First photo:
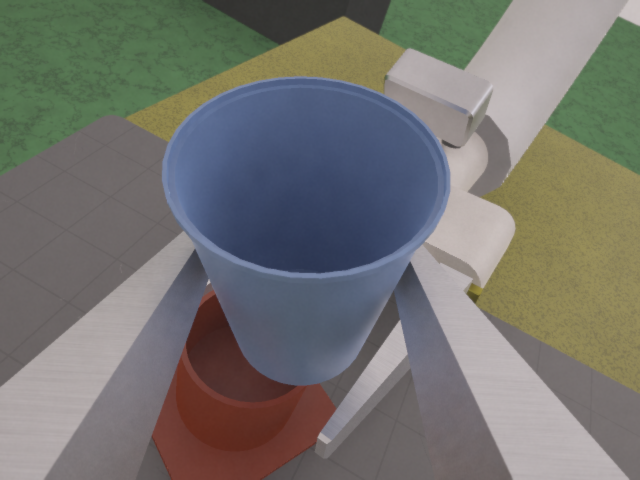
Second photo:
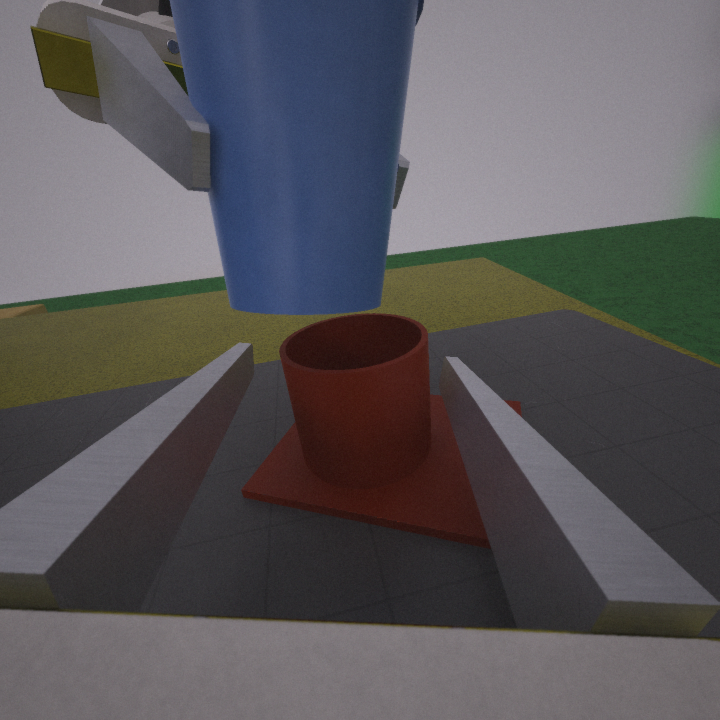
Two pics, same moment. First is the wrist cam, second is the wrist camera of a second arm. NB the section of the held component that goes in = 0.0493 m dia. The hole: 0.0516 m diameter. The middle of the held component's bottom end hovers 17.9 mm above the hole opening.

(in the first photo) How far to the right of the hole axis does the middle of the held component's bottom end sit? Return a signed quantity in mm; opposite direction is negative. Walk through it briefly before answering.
Tip at (301, 322), hole at (252, 339)
Gap along the axis ≈ 17.9 mm
Pushed straight in, it lands at (291, 344)
Its miss has a component of 38.4 px to the right
Scale that way ≈ 2.47 px/mm
Offset = 38.4 / 2.47 = 15.5 mm
Final answer: +15.5
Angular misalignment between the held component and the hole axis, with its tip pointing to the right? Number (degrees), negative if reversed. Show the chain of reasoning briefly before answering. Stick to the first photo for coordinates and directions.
Tip at (301, 322)
50 mm back along its center line: (304, 241)
If it were straight, that would be at (337, 236)
The difference has a component of 29.3 px to the left
At about 3.34 px/mm, that's 29.3 / 3.34 = 8.8 mm
Its tail end leans asin(8.8 / 50) = 10° that way, so its tip points to the right
Final answer: +10
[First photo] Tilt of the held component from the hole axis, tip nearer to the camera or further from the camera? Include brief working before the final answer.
Tip at (301, 322)
50 mm back along its center line: (304, 241)
If it were straight, that would be at (337, 236)
The difference has a component of 13.9 px nearer to the camera
At about 2.4 px/mm, that's 13.9 / 2.4 = 5.8 mm
Its tail end leans asin(5.8 / 50) = 7° that way, so its tip points further from the camera
Final answer: further
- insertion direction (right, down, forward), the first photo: [-0.25, 0.65, 0.72]
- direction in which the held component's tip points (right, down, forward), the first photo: [-0.05, 0.61, 0.79]
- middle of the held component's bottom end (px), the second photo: (307, 303)
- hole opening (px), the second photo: (353, 338)
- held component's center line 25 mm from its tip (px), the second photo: (305, 224)
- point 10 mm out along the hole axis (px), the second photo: (349, 313)
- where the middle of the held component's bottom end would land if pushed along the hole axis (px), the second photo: (316, 351)
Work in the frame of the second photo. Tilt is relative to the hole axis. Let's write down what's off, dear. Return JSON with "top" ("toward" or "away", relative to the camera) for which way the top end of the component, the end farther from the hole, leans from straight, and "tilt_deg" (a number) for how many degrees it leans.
{"top": "away", "tilt_deg": 9}
